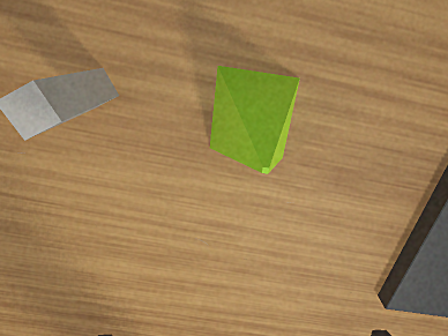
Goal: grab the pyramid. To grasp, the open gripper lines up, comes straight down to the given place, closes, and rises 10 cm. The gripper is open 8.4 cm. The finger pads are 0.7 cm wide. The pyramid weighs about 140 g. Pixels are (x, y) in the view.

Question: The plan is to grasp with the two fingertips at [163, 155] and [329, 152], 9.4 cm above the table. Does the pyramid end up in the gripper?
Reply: Yes
